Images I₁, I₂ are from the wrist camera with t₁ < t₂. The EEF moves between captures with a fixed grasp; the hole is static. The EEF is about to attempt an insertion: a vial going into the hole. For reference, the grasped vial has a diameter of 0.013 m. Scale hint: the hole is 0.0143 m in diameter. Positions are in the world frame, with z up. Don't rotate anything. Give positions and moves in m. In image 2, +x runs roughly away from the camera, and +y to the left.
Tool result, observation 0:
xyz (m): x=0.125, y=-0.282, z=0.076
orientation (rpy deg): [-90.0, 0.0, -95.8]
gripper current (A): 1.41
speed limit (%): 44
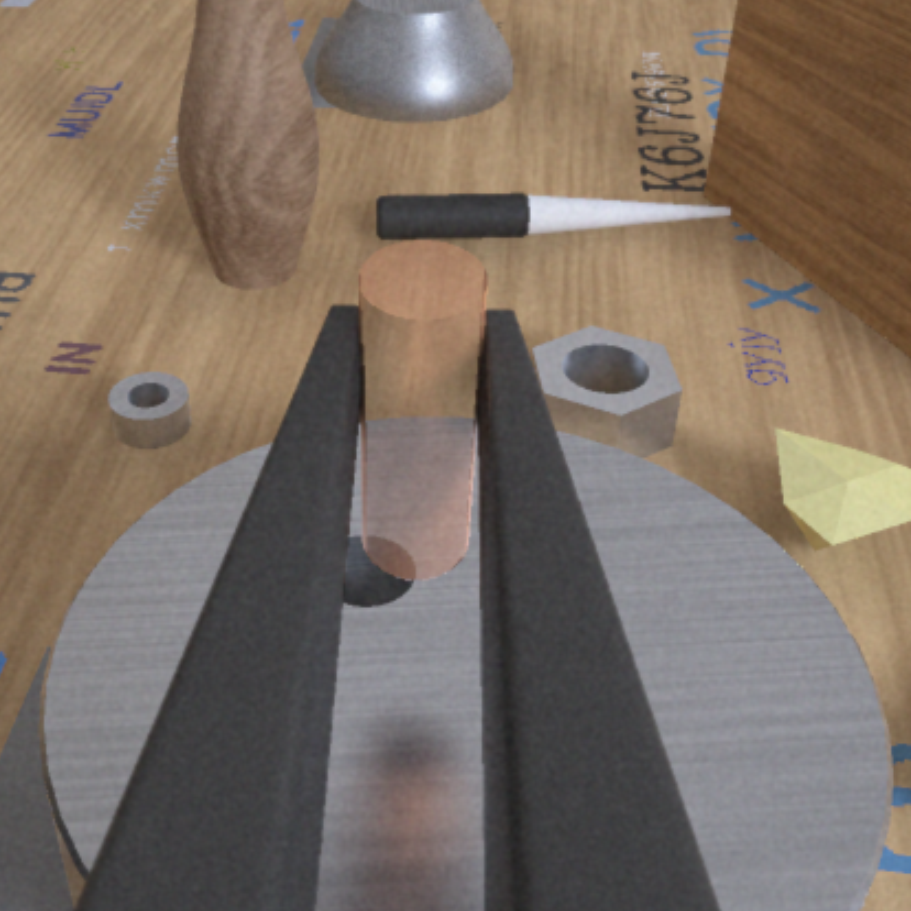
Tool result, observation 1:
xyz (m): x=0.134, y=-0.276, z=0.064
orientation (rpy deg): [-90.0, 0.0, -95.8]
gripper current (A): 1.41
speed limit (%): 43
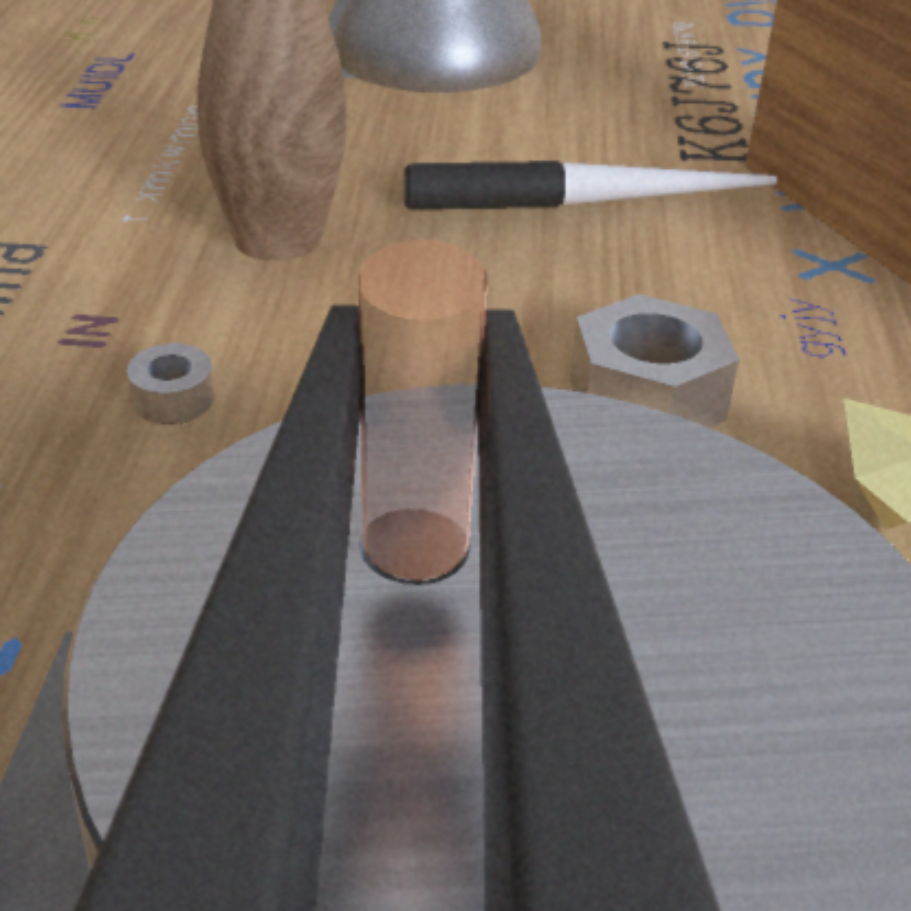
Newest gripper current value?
1.41 A
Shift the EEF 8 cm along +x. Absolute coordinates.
x=0.214, y=-0.276, z=0.064
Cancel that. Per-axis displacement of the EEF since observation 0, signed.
x=0.009, y=0.006, z=-0.012
